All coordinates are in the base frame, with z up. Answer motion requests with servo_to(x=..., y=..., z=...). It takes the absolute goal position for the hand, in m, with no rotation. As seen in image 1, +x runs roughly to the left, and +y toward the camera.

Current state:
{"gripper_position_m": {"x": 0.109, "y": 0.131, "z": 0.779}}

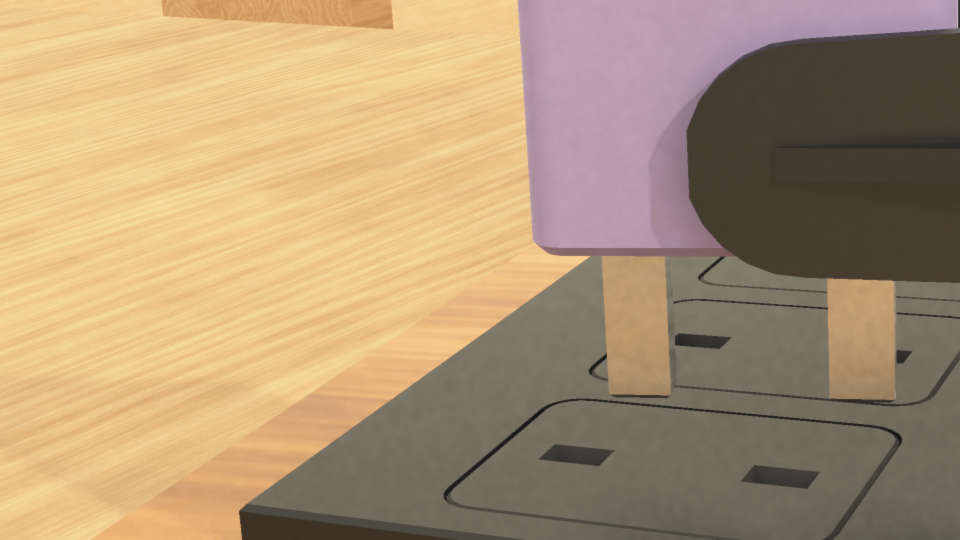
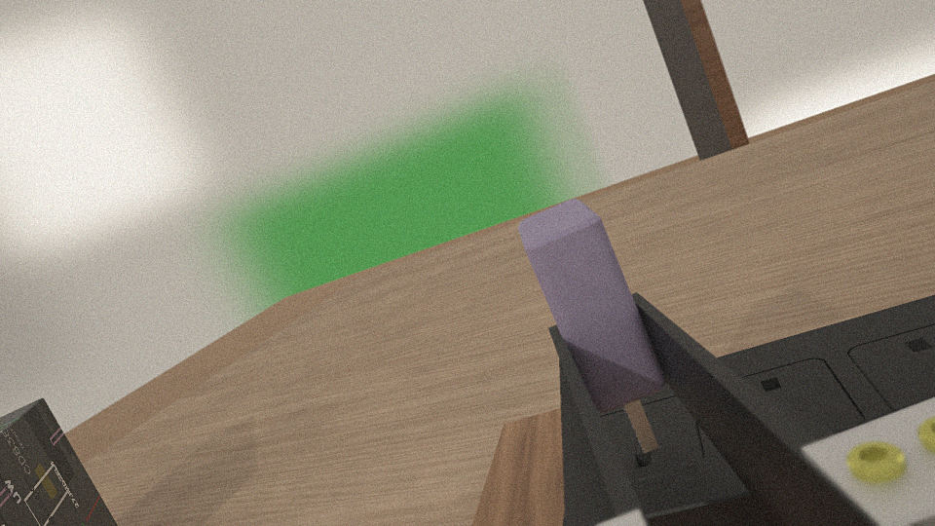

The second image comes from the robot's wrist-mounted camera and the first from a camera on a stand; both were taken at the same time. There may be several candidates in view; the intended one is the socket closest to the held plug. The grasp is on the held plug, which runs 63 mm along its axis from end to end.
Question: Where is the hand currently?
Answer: {"x": 0.109, "y": 0.131, "z": 0.779}

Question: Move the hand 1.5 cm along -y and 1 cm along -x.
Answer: servo_to(x=0.099, y=0.116, z=0.779)
